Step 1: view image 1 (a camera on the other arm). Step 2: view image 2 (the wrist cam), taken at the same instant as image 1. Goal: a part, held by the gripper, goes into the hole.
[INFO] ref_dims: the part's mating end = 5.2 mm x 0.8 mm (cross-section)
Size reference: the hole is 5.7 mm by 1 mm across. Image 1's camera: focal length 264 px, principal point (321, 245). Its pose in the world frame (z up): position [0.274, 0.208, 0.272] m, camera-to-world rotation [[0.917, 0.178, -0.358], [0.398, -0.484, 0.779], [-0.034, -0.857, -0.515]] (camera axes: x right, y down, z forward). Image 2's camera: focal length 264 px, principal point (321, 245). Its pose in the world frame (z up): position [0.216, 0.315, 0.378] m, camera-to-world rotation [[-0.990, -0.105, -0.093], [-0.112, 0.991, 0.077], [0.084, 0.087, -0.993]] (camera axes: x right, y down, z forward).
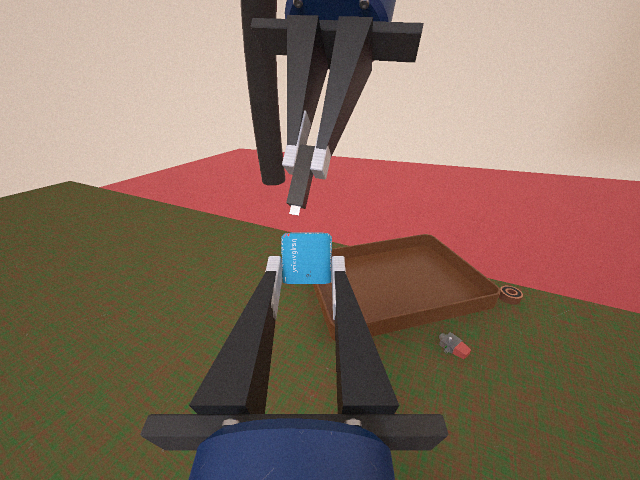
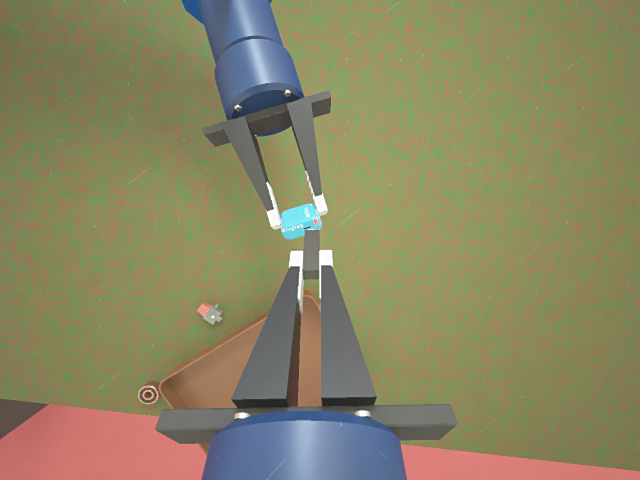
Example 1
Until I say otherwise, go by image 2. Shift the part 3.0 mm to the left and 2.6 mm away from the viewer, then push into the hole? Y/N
No. Tilt the part's rear end 12 deg to the right and 13 deg toward the viewer, pivoting on its tip. Turn it 11 deg anticlockwise, as seen from its rear end. Then make that move, and slide it straight in.
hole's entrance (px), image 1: (300, 233)
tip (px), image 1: (294, 214)
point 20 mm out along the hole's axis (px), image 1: (300, 196)
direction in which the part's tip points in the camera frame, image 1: [-0.21, 0.98, -0.08]
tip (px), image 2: (312, 229)
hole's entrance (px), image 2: (307, 227)
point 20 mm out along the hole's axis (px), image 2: (310, 241)
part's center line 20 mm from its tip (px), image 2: (311, 251)
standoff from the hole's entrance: 10.2 mm
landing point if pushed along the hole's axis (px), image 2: (310, 223)
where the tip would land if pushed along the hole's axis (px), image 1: (294, 233)
